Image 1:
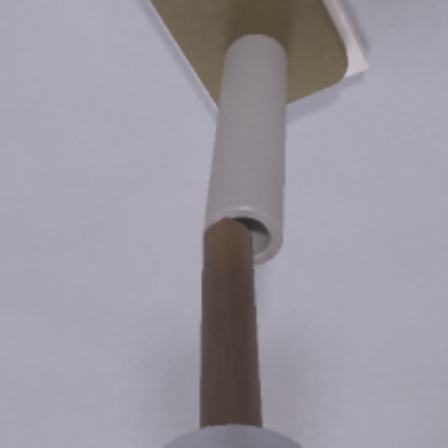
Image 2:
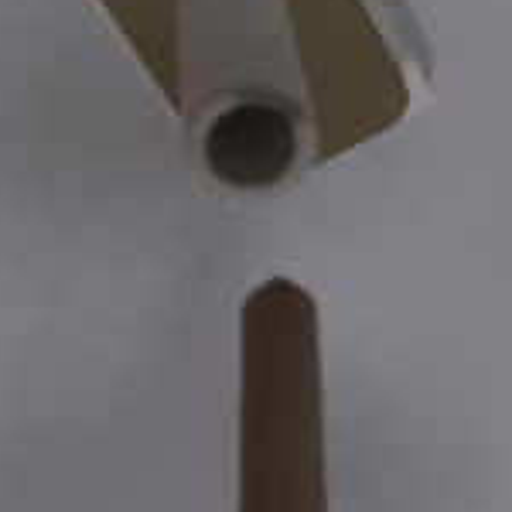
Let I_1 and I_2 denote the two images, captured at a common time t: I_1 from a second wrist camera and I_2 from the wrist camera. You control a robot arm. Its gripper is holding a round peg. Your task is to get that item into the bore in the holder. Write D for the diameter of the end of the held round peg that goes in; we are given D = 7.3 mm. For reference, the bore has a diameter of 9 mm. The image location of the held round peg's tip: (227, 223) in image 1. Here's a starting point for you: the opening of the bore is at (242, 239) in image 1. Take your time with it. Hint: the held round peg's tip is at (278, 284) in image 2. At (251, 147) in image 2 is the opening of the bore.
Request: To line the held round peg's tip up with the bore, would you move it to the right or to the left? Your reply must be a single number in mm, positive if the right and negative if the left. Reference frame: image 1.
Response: 2.6
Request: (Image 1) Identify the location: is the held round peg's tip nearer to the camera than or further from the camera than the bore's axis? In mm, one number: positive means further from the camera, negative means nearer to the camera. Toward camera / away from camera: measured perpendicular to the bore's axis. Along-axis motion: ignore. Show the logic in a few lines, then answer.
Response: Image 1: tip at (227, 223), bore at (242, 239)
Image 2: tip at (278, 284), bore at (251, 147)
Let g be the gap along the axis, d the offset away from image 1's camera, and s the offset to the right in image 1
s ≈ -2.6 mm
In image 1 it looks -2.2 mm out along the axis: 0.66 g + 0.75 d + 0.01 s = -2.2
In image 2 it looks 13.7 mm out along the axis: 0.46 g - 0.87 d - 0.15 s = 13.7
Solving: g = 8.8 mm, d = -10.6 mm
Answer: -10.6
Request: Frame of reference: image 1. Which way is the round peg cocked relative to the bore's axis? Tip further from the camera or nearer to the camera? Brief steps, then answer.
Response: Tip at (227, 223)
30 mm back along its center line: (229, 365)
If it were straight, that would be at (212, 378)
The difference has a component of 13.2 px nearer to the camera
At about 5.17 px/mm, that's 13.2 / 5.17 = 2.6 mm
Its back end leans asin(2.6 / 30) = 5° that way, so its tip points further from the camera
Answer: Further
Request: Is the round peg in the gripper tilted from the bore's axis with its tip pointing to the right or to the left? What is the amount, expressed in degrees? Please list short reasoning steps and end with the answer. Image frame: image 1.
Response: Tip at (227, 223)
30 mm back along its center line: (229, 365)
If it were straight, that would be at (212, 378)
The difference has a component of 16.5 px to the right
At about 8.06 px/mm, that's 16.5 / 8.06 = 2.0 mm
Its back end leans asin(2.0 / 30) = 4° that way, so its tip points to the left
Answer: Left, 4°
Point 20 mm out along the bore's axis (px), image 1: (236, 328)
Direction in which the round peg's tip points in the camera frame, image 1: [-0.01, -0.62, 0.78]
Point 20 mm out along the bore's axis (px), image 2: (266, 253)
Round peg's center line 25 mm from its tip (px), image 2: (282, 467)
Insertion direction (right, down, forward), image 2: [-0.08, -0.56, 0.83]
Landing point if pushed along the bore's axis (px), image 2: (271, 239)
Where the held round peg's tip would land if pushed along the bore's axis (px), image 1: (230, 187)
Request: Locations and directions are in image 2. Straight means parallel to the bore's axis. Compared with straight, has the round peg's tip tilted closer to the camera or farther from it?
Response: Closer to the camera.
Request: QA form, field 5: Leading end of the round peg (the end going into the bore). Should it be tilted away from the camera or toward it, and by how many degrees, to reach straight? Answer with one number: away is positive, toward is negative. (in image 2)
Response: 4°
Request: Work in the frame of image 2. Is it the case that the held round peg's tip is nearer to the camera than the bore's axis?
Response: No
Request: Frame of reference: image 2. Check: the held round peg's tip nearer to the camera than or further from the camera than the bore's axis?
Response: Further
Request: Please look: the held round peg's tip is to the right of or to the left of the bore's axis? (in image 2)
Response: Right
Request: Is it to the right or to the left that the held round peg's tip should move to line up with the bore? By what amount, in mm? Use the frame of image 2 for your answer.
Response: Left, 0.7 mm
